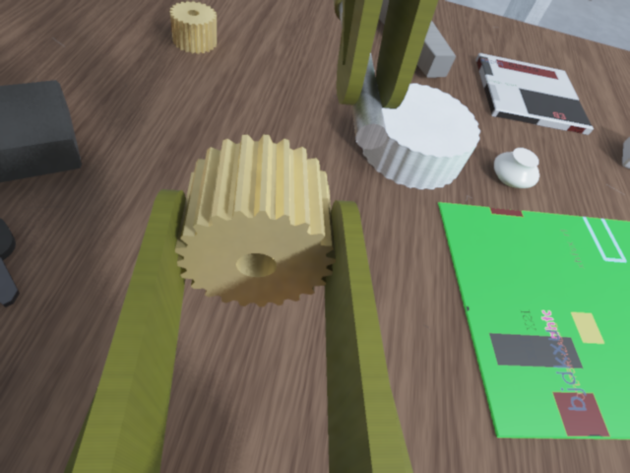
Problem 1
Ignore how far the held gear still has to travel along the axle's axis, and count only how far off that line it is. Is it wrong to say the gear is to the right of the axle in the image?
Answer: Yes
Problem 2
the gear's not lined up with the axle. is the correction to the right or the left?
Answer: to the right
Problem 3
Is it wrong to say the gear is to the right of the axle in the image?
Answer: Yes
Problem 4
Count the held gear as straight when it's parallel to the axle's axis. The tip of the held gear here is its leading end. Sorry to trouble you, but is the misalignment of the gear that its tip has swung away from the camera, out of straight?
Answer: Yes
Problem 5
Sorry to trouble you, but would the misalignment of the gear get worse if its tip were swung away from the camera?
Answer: Yes
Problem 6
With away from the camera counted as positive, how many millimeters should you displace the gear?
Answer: -3 mm
